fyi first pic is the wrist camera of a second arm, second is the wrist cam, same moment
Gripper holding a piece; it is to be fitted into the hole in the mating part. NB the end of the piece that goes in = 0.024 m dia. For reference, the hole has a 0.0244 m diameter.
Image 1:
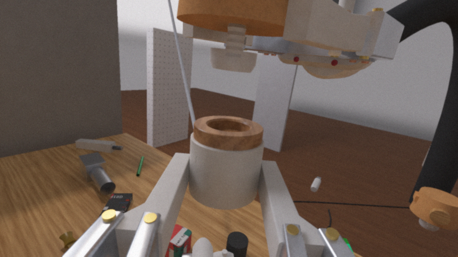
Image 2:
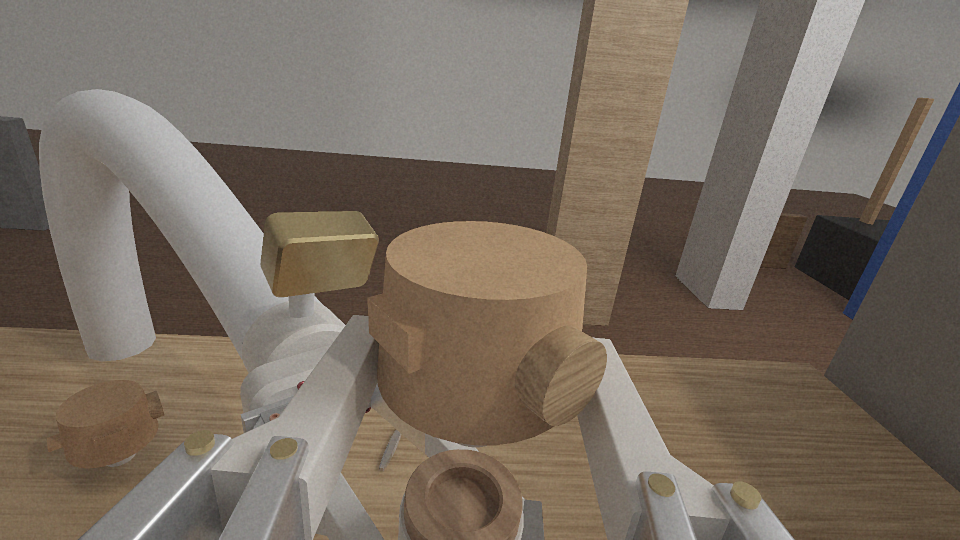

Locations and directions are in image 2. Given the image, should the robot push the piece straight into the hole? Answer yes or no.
No. Tilt the piece's tail end 2° right, pivoting on its tip. Move the piece 1.9 mm to the near side. Then push it straight in.
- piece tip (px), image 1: (231, 69)
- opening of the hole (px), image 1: (228, 124)
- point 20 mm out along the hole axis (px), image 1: (232, 89)
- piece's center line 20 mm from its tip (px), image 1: (236, 28)
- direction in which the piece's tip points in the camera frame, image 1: [-0.12, 0.94, 0.32]
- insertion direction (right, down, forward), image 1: [-0.09, 0.95, 0.30]
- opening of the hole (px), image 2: (464, 494)
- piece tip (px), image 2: (473, 421)
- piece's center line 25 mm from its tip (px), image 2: (478, 355)
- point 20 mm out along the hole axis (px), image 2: (469, 450)
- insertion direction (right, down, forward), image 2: [-0.11, 0.91, 0.41]
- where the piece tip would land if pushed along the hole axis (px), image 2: (464, 489)
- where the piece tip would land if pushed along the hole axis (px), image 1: (226, 125)
